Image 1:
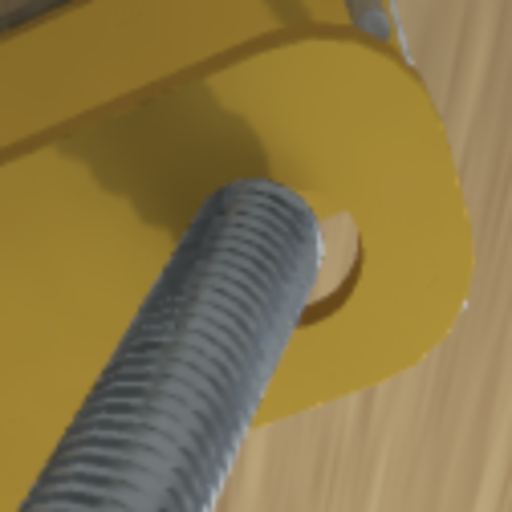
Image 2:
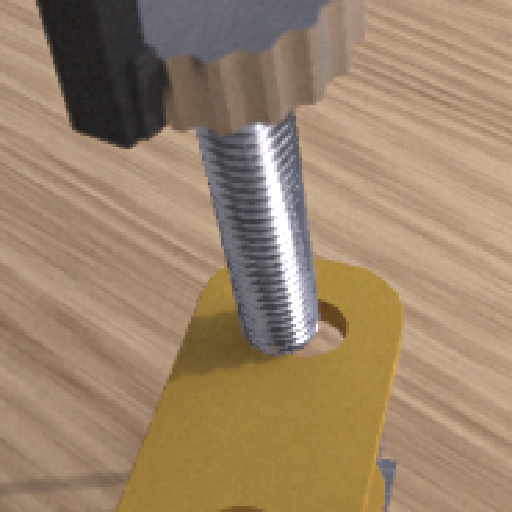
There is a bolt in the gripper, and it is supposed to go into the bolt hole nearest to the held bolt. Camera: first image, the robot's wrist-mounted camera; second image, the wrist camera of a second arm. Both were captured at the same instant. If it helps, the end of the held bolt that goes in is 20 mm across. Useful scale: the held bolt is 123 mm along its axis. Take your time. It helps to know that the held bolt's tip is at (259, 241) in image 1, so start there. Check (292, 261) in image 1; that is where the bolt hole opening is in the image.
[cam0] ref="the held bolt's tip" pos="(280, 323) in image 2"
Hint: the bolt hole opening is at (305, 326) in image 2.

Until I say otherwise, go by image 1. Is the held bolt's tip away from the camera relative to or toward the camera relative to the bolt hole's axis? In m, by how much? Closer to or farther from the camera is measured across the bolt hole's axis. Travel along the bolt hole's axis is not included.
toward, 0.0049 m

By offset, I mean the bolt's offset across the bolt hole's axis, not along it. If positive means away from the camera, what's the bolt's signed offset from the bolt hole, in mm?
-4.9 mm

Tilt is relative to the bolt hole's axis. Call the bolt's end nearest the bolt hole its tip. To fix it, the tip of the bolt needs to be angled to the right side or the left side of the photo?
It needs to be angled to the left side.

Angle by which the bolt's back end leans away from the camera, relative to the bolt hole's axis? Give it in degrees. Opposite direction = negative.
2

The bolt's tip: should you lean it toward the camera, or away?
away
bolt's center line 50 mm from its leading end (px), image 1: (163, 424)
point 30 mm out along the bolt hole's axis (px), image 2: (308, 236)
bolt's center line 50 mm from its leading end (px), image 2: (260, 209)
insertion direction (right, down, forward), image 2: [0.02, 0.69, 0.72]
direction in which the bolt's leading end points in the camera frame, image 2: [0.11, 0.47, 0.87]
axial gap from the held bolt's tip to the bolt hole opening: 0.0027 m
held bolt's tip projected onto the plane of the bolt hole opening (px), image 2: (280, 331)
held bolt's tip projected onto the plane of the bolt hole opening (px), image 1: (259, 234)
